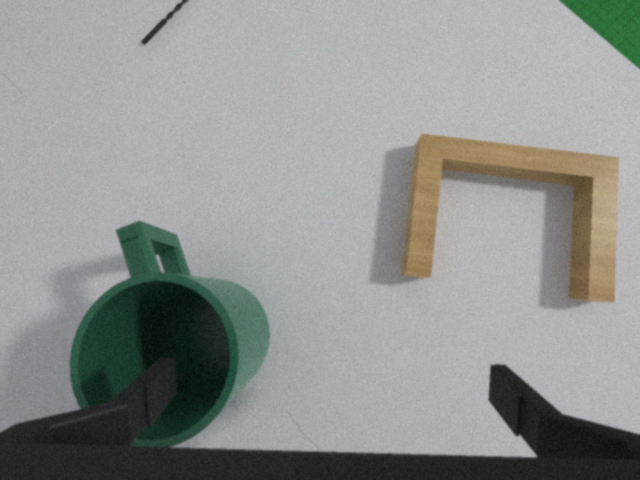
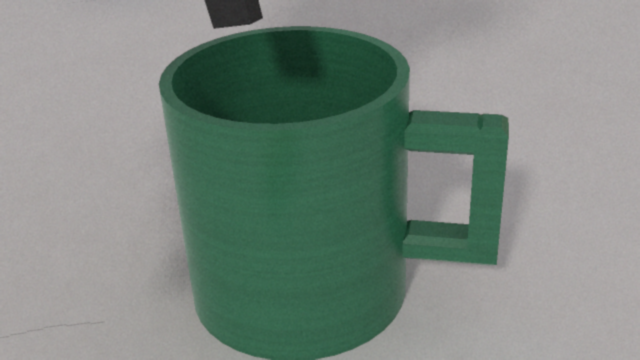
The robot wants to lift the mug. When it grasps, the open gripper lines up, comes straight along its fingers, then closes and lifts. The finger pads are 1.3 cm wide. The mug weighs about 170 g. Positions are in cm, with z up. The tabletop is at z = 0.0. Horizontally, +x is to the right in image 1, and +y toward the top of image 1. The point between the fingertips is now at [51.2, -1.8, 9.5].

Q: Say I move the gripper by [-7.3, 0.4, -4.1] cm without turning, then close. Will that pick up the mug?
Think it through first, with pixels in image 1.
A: Open fingertips: [60, 346] and [292, 350]
Their height above the table: 5.5 cm
Way in: clear.
The fingers overlap it by 2.5 cm from their tips.
Width at the pads: 6.8 cm
Once gripped, the pads press on it head-on.
Weight: about 170 g
Center of mass: [189, 332]
The pads can hold that.
Answer: Yes.

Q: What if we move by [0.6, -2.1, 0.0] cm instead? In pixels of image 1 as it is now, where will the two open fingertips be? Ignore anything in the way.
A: [190, 440] and [511, 448]

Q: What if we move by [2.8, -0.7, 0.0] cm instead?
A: [252, 396] and [572, 404]
